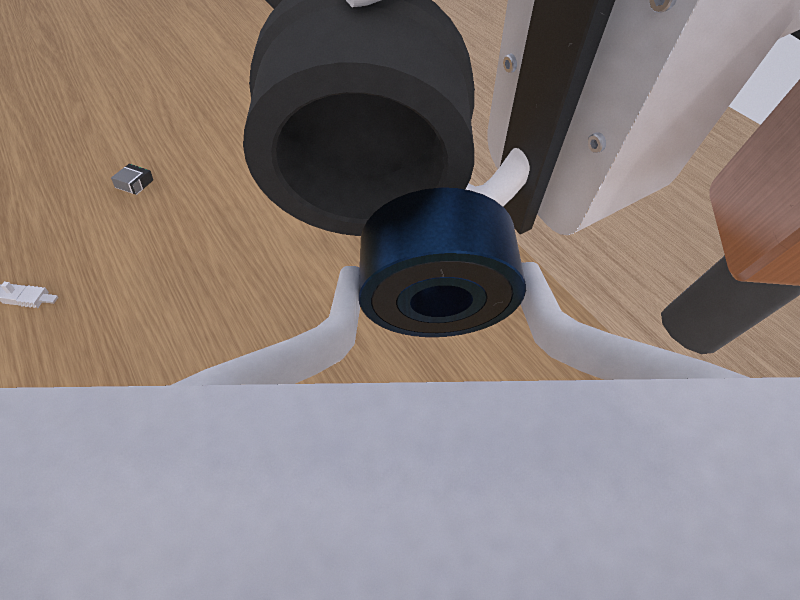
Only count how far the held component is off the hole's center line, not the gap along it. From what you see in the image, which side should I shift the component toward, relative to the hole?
The left
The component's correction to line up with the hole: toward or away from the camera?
Toward
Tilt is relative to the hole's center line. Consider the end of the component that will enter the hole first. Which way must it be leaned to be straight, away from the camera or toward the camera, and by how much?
Toward the camera, 3°
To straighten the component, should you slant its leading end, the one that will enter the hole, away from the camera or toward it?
toward
